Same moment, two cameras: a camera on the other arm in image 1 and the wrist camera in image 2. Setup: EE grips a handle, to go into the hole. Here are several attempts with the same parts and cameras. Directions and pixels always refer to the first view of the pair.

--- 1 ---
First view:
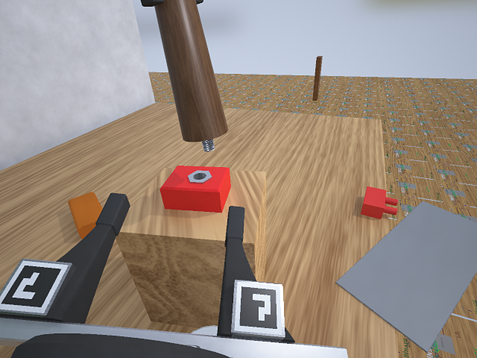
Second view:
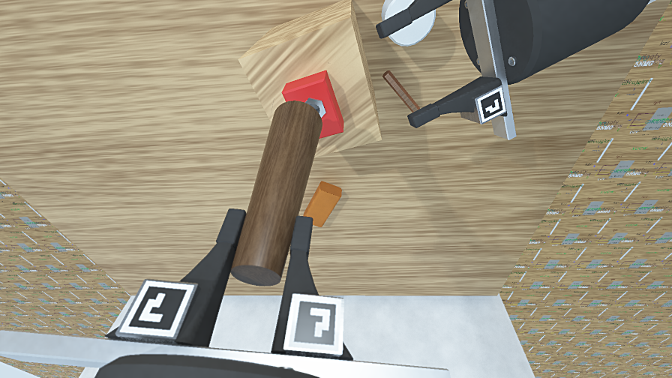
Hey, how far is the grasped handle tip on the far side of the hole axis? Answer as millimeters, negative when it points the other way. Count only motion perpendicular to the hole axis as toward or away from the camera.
0
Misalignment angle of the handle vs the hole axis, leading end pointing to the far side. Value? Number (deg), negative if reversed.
-6
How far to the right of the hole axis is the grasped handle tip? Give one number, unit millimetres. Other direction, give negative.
9
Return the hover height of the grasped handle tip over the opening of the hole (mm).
19 mm

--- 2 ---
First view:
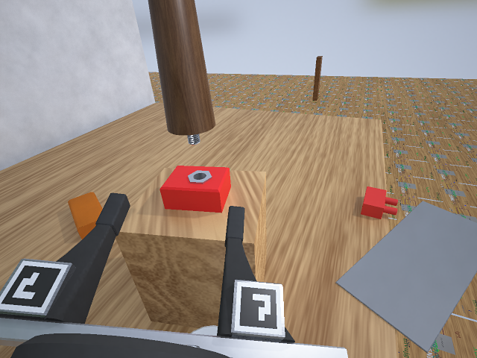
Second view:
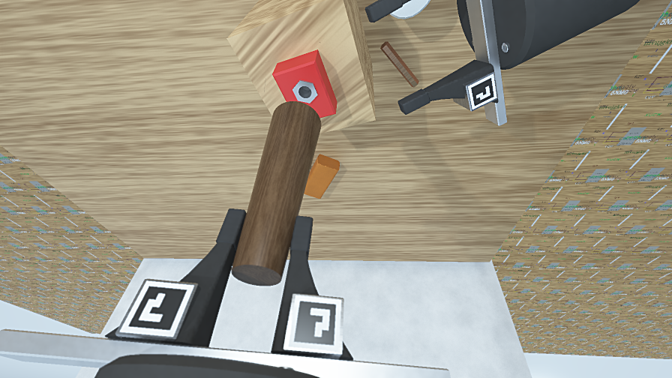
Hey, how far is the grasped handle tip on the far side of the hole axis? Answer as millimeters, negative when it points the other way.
0
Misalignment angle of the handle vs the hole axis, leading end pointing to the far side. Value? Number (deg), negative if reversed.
0
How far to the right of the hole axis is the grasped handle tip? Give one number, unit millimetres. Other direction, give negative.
0
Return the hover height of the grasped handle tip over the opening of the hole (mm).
26 mm
